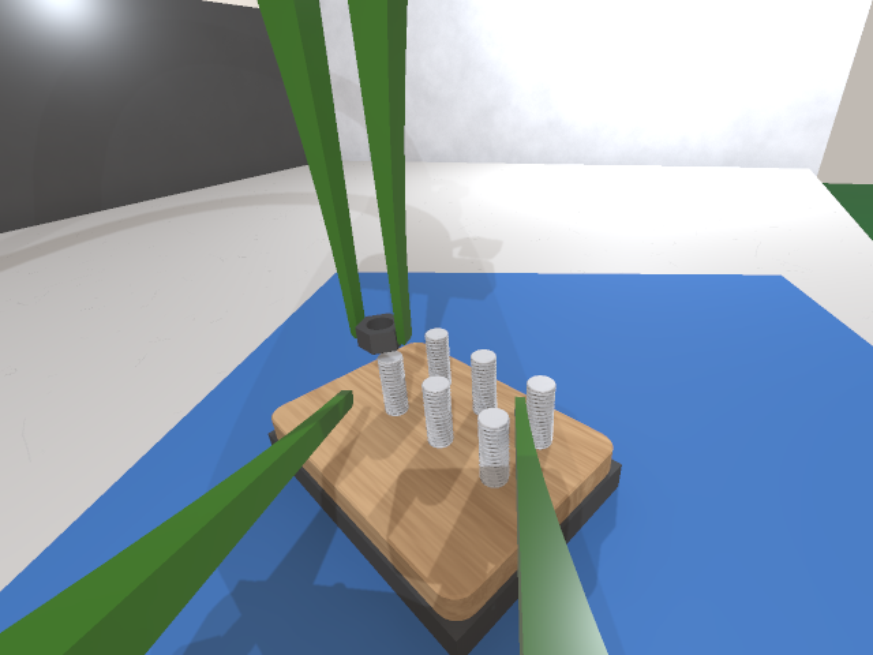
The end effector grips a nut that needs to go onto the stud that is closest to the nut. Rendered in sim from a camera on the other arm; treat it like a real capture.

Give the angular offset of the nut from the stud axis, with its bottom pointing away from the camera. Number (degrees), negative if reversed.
0
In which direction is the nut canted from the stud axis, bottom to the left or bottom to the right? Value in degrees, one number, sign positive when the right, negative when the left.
0
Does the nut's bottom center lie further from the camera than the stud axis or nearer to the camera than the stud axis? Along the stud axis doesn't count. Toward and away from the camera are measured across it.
Further
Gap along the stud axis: 4 mm
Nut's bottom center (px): (382,343)
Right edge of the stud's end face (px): (402,354)
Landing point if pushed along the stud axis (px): (383,352)
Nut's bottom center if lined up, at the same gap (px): (388,346)
